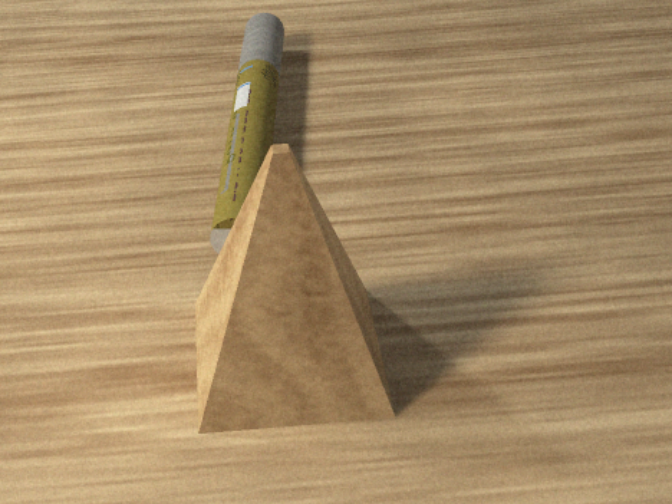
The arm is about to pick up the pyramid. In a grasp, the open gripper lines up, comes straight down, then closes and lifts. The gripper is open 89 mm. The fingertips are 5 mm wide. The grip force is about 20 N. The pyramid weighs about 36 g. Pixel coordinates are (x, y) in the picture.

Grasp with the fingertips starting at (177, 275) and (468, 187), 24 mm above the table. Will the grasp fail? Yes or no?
Yes
